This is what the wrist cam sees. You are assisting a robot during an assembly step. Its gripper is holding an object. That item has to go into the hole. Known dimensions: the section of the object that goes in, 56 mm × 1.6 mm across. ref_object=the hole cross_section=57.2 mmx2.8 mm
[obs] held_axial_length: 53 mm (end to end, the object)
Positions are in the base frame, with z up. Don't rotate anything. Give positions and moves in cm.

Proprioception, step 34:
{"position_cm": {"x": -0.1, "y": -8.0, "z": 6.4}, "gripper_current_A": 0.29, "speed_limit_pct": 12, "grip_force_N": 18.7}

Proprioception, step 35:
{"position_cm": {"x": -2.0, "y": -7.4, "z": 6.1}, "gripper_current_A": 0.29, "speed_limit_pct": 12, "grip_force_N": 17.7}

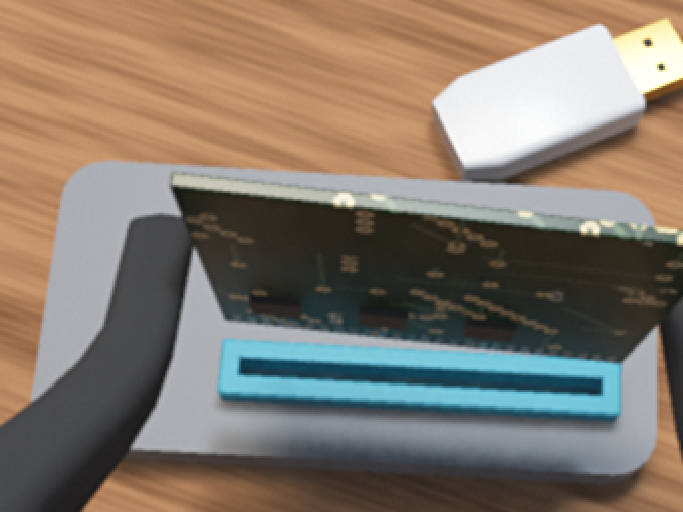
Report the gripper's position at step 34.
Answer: {"x": -0.1, "y": -8.0, "z": 6.4}
